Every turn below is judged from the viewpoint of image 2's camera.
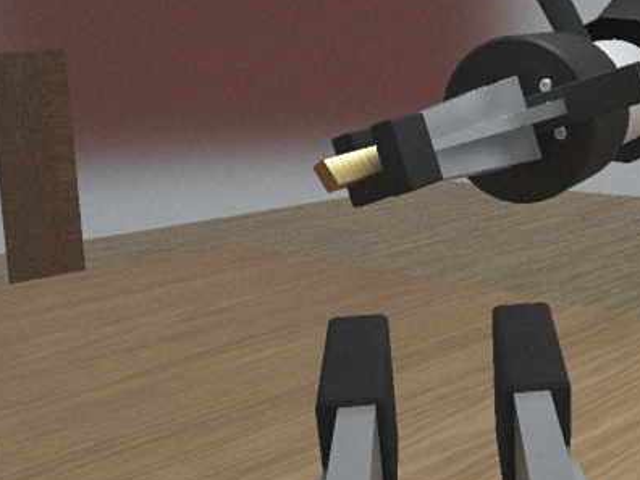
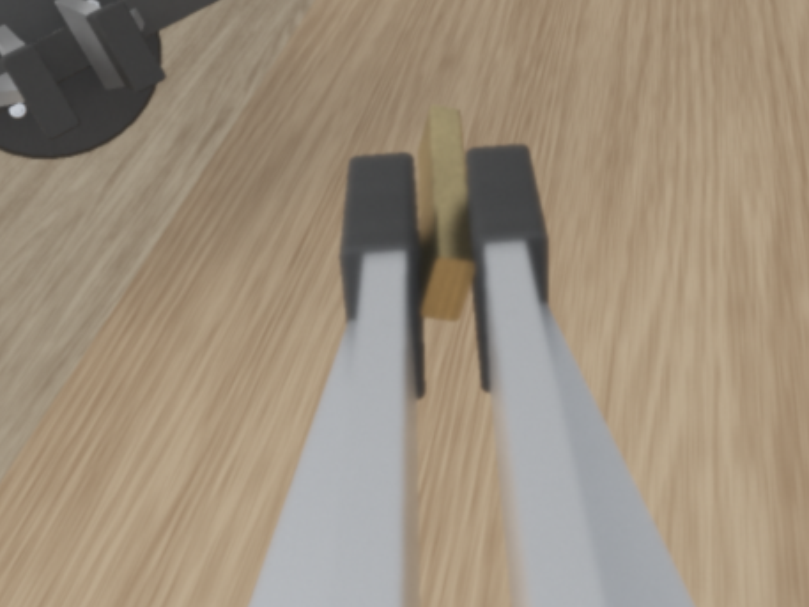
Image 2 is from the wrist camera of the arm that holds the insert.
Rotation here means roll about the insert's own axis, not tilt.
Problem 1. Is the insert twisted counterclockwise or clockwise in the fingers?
Clockwise
